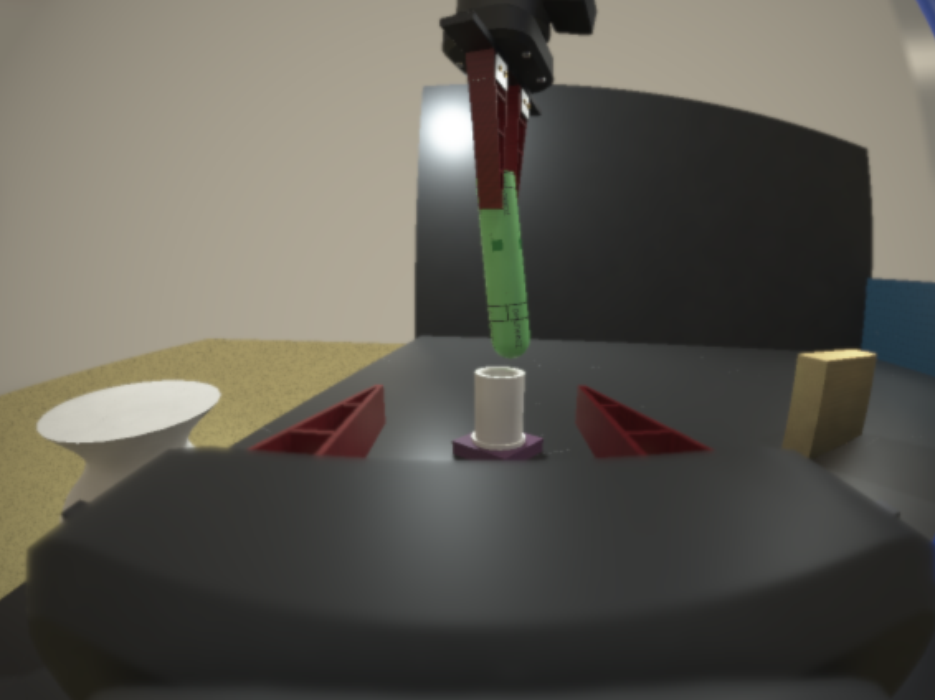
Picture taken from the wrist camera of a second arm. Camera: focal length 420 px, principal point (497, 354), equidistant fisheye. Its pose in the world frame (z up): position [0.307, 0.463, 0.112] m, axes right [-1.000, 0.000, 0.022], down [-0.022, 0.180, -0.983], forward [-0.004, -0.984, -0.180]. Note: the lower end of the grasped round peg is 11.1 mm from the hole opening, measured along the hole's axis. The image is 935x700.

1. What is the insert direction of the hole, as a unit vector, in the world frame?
[0.00, 0.00, -1.00]
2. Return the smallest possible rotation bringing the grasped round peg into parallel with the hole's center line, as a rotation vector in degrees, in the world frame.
[1, -7, 0]
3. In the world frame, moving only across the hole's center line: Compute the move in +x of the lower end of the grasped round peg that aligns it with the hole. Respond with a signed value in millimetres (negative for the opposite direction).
7
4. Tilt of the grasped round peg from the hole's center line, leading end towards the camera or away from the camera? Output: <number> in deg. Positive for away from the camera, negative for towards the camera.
1
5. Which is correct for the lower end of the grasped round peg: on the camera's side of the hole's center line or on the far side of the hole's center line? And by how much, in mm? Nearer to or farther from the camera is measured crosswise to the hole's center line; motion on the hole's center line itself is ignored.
Hard to tell from this view: probably between 24 mm to the camera's side and 4 mm to the camera's side. I'd look again from closer, or from another side.
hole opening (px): (500, 372)
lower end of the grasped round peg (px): (512, 357)
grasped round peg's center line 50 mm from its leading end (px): (504, 273)
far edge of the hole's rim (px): (500, 368)
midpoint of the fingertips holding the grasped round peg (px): (498, 212)
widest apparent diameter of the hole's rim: 37 px
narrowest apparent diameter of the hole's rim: 8 px
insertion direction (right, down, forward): [-0.02, 0.98, 0.18]
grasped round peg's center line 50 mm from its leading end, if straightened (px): (514, 273)
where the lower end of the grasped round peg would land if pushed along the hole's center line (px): (511, 376)
